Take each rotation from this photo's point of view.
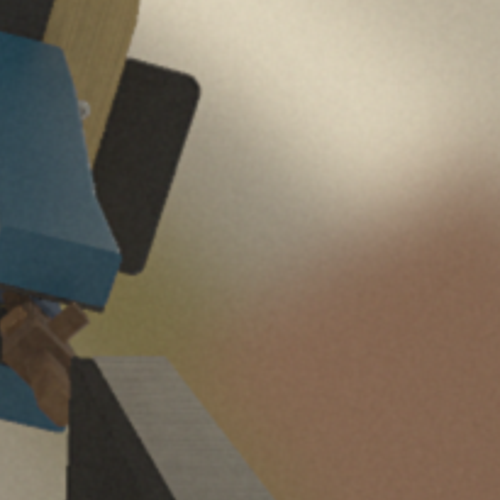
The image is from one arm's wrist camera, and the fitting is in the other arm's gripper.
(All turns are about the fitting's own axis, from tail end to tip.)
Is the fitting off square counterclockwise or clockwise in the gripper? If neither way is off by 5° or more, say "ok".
Clockwise
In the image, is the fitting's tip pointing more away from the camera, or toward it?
Toward
